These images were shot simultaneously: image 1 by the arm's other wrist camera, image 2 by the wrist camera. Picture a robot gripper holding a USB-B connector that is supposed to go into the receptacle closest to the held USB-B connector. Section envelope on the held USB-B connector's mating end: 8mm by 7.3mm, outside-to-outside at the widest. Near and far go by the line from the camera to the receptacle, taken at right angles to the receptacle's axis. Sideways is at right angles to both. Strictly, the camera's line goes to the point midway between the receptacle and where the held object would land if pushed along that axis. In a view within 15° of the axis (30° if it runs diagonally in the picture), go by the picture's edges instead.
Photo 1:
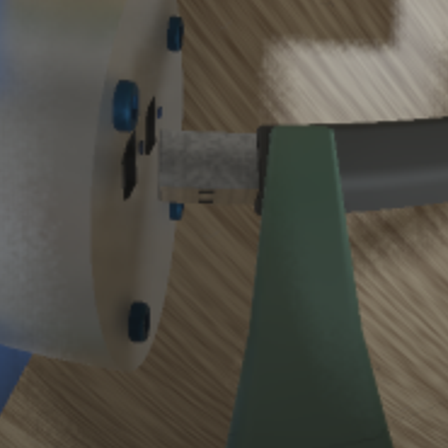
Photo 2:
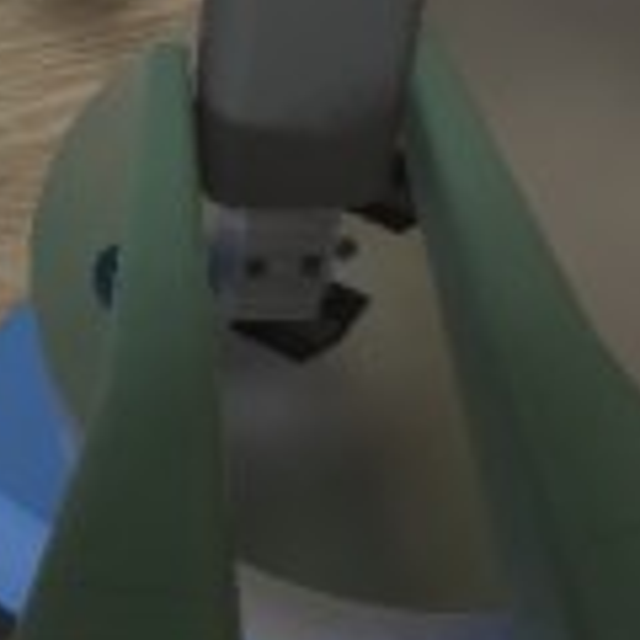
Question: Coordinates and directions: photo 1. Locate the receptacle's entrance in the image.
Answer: [129, 168]

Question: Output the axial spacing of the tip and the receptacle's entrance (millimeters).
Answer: 4 mm

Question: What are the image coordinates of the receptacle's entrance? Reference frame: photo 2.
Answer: [294, 310]

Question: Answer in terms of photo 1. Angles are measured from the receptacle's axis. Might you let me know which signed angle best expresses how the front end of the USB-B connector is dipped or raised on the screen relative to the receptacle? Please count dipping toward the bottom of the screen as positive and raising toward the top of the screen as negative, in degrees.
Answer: +3°

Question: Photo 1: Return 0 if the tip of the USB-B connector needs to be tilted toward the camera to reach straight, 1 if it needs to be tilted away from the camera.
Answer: 1

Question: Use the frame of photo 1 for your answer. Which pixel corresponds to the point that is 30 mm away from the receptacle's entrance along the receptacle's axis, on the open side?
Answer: [368, 180]

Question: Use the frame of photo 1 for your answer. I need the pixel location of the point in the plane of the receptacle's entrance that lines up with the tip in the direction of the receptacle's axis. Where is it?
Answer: [126, 164]

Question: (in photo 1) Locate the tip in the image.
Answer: [159, 168]

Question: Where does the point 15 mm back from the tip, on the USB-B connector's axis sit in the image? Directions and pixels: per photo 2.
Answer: [292, 125]

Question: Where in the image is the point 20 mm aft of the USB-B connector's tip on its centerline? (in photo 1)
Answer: [319, 170]

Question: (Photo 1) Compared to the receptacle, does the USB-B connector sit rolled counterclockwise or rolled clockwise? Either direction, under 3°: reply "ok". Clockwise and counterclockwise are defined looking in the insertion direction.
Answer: Counterclockwise

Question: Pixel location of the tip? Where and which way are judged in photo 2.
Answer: [268, 283]

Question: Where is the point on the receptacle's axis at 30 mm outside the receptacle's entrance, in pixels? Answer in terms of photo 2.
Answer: [299, 10]

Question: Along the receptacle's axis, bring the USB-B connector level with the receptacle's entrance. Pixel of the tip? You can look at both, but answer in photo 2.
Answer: [268, 315]

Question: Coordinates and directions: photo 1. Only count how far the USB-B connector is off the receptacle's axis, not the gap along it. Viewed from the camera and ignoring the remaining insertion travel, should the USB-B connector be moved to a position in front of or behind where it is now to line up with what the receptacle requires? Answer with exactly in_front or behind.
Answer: behind

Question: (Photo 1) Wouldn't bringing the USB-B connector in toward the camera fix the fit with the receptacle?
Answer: No

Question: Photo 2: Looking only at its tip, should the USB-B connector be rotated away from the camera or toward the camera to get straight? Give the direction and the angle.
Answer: Away from the camera, 6°

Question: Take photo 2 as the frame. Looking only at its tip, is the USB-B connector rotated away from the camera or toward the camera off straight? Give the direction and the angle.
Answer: Toward the camera, 6°

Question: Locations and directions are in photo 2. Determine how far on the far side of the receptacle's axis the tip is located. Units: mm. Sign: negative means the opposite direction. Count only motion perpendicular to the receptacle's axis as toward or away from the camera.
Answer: 0

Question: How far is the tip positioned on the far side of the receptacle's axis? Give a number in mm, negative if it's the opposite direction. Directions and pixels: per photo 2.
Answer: 0
